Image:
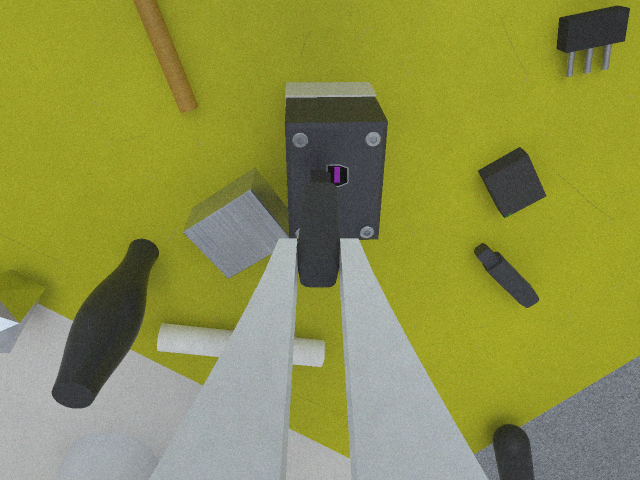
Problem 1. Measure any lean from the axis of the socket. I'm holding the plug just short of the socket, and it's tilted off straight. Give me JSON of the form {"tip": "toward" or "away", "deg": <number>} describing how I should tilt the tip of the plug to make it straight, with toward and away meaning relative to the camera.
{"tip": "away", "deg": 3}
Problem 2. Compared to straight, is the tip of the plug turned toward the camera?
Yes
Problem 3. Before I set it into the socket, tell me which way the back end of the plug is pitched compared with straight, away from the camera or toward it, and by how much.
Away from the camera by 3°
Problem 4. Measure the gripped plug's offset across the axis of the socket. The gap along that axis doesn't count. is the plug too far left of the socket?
yes
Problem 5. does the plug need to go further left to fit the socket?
no
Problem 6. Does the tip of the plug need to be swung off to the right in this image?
No.
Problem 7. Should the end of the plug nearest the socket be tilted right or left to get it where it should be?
left
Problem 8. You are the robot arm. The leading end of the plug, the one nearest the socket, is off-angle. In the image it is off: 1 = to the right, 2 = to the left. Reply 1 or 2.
1
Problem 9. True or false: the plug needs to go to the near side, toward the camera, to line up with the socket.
False
